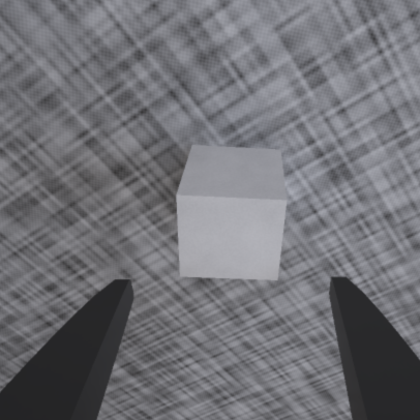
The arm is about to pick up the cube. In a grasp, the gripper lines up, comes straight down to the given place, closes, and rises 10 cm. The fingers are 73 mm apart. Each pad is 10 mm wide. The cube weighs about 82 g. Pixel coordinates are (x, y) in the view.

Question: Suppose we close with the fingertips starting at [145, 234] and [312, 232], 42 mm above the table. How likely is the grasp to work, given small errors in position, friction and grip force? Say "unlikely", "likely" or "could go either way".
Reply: could go either way
